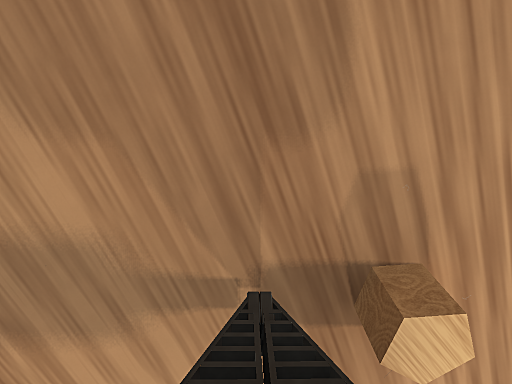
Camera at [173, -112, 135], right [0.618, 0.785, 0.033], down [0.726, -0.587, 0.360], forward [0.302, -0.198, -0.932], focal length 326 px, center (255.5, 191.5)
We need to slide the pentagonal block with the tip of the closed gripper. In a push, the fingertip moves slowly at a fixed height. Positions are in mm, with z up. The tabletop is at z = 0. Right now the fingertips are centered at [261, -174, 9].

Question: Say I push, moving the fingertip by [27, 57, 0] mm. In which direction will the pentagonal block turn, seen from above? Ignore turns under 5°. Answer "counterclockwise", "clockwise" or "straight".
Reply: clockwise
